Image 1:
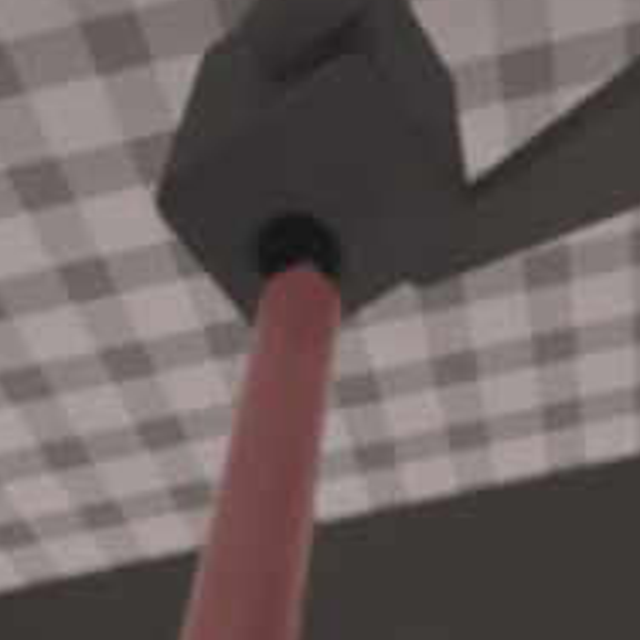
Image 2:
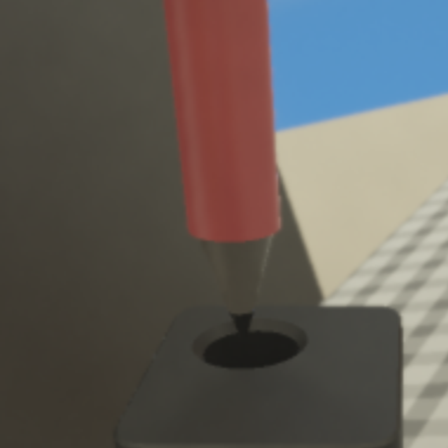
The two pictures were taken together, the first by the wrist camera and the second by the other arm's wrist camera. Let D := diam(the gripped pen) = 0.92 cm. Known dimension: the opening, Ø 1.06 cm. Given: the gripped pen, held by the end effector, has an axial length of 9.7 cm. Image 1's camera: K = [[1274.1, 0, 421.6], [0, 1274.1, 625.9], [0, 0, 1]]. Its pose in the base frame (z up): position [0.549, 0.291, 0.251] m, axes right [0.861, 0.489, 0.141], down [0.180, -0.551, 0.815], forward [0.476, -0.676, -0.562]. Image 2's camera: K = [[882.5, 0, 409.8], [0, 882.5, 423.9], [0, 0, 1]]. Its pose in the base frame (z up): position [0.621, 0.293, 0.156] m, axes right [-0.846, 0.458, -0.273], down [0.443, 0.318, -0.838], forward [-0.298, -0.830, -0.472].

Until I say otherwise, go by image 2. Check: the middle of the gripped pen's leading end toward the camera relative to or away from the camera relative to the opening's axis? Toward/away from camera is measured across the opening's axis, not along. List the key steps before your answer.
Image 2: leading end at (243,334), opening at (250,342)
Image 1: leading end at (309,261), opening at (296,260)
Let g be the gap along the axis, d the offset away from image 2's camera, and s the offset to the right in image 2
s ≈ -0.7 mm
In image 2 it looks 0.9 mm out along the axis: 0.9 g + 0.43 d = 0.9
In image 1 it looks 1.5 mm across the axis (right is positive): -0.58 d - 0.81 s = 1.5
Solving: g = 1.8 mm, d = -1.6 mm
Final answer: toward
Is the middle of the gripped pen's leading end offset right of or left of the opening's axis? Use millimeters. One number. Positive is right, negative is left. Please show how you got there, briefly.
Leading end at (243,334), opening at (250,342)
Gap along the axis ≈ 1.8 mm
Pushed straight in, it lands at (245,349)
Its miss has a component of 6.1 px left
Scale that way ≈ 9.21 px/mm
Offset = 6.1 / 9.21 = 0.7 mm
Final answer: -0.7
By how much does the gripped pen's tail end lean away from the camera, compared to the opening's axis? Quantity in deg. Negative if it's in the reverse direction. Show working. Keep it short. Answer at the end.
If it were straight, the gripped pen would be seen about 65° from end-on
It's seen about 66° from end-on
Its tail end leans 66 - 65 = 1° away from the camera, so its leading end points toward the camera
Final answer: 1
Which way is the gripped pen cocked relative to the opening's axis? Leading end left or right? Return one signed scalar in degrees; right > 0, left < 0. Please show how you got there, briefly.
Leading end at (243,334)
30 mm back along its center line: (218,33)
If it were straight, that would be at (210,34)
The difference has a component of 8.2 px right
At about 11.18 px/mm, that's 8.2 / 11.18 = 0.7 mm
Its tail end leans asin(0.7 / 30) = 1° that way, so its leading end points left
Final answer: -1
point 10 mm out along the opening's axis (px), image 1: (292,297)
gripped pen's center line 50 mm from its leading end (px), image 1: (266,495)
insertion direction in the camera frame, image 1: [-0.02, -0.65, 0.76]
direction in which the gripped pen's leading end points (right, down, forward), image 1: [0.01, -0.66, 0.75]
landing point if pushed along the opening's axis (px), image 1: (309,254)
